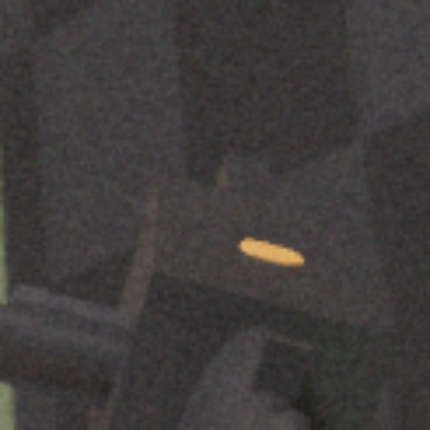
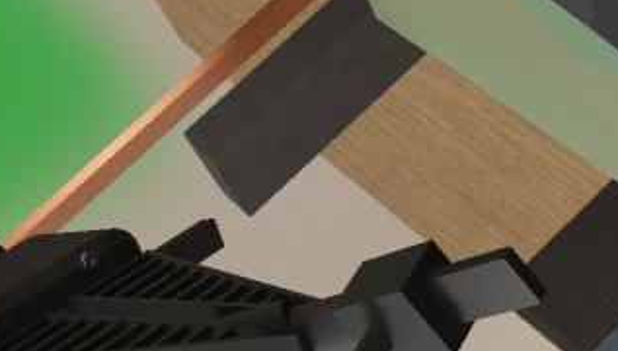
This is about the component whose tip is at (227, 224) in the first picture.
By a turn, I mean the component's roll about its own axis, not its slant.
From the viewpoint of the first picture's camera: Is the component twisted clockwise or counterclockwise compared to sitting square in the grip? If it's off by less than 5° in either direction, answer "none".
clockwise
